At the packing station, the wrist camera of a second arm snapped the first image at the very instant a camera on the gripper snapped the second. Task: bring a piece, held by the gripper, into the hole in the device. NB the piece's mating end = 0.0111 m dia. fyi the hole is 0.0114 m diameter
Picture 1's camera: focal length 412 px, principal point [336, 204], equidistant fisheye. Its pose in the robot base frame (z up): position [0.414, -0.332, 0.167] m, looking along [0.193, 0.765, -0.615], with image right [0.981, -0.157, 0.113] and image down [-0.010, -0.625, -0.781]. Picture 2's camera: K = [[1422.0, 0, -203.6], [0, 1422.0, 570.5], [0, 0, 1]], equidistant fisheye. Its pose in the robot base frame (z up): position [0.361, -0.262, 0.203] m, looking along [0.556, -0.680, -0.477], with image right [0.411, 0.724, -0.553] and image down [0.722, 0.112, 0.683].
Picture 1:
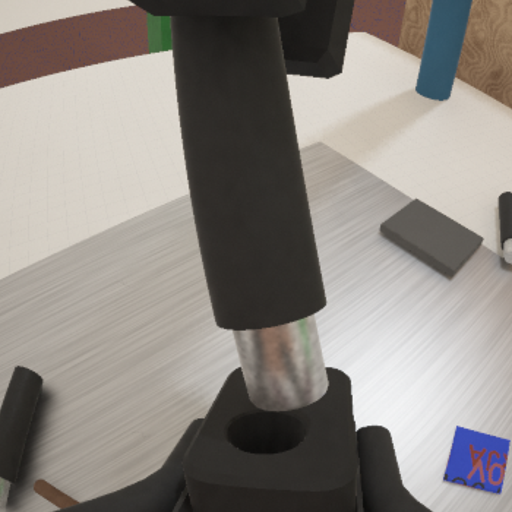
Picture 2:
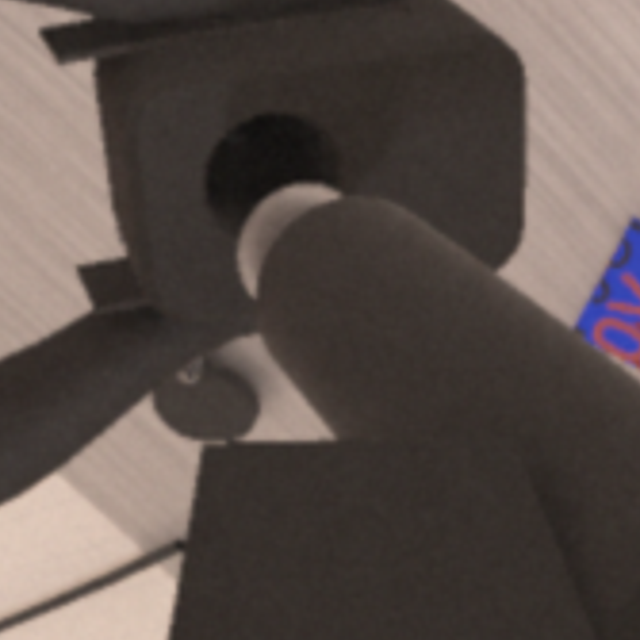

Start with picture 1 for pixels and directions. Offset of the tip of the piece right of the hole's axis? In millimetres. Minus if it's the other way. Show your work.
Tip at [289, 392], hole at [266, 429]
Gap along the axis ≈ 6.2 mm
Pushed straight in, it lands at [291, 428]
Its miss has a component of 25.4 px right
Scale that way ≈ 7.0 px/mm
Offset = 25.4 / 7.0 = 3.6 mm
=> 3.6
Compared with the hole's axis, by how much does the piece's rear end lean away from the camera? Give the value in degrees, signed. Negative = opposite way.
4
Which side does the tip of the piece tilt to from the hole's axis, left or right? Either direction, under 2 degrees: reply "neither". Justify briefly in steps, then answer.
Tip at [289, 392]
50 mm back along its center line: [225, 32]
If it were straight, that would be at [287, 18]
The difference has a component of 62.3 px left
At about 7.47 px/mm, that's 62.3 / 7.47 = 8.3 mm
Its rear end leans asin(8.3 / 50) = 10° that way, so its tip points right
=> Right
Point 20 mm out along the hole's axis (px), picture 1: [257, 298]
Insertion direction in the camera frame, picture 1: [0.00, 1.00, 0.05]
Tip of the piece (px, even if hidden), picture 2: [303, 251]
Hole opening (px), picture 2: [273, 180]
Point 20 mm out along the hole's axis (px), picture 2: [346, 293]
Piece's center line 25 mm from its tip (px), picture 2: [417, 358]
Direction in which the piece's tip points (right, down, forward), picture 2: [0.03, -0.47, 0.88]
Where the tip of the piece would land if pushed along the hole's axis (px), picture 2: [282, 218]
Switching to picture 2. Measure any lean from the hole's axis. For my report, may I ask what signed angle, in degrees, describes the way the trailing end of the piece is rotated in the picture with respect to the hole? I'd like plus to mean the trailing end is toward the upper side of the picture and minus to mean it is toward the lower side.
+10°
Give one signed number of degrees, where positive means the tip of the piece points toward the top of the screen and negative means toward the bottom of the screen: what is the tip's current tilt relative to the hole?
-10
